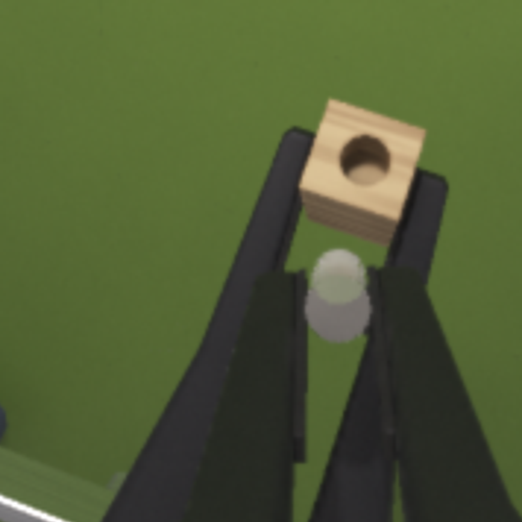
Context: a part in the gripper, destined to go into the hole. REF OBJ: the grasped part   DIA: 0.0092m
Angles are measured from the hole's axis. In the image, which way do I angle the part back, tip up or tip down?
Tip down
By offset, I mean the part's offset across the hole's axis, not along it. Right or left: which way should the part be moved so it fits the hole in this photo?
right
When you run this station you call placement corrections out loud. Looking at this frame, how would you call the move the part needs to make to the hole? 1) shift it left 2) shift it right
2
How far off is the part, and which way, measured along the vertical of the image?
22.8 mm toward the bottom
